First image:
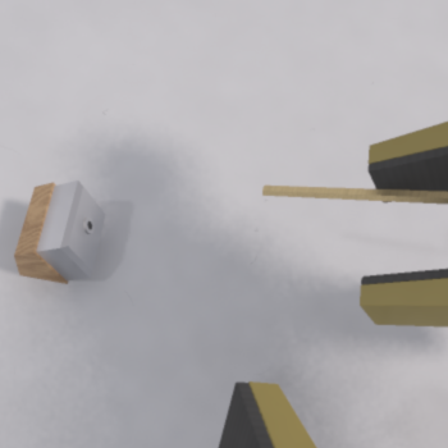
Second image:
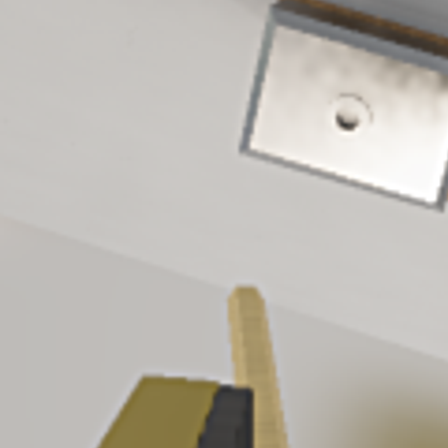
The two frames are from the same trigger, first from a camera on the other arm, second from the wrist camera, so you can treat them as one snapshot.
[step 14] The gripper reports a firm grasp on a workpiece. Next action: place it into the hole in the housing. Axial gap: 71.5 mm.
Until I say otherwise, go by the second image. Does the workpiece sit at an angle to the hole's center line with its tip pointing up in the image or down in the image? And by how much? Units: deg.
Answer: up, 4°
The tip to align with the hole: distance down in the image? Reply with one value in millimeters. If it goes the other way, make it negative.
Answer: -3
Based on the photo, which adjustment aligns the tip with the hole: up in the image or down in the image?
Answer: up
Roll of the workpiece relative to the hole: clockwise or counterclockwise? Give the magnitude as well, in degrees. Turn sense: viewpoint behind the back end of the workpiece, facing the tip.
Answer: Hard to tell from this view: probably between 11° clockwise and 24° counterclockwise. I'd look again from closer, or from another side.
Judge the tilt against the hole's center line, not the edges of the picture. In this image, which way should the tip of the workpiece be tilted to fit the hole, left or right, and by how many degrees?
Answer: Right, 15 degrees
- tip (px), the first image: [264, 190]
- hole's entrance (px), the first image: [89, 225]
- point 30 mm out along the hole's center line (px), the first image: [155, 213]
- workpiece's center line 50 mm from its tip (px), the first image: [440, 197]
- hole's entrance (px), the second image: [347, 119]
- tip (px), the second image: [245, 299]
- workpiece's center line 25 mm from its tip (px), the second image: [261, 419]
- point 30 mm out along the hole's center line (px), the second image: [312, 166]
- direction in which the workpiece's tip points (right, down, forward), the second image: [-0.19, -0.44, 0.88]
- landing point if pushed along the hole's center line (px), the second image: [351, 142]
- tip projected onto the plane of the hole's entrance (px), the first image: [85, 223]
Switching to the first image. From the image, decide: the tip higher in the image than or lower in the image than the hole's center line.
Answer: higher
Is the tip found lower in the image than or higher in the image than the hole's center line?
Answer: higher
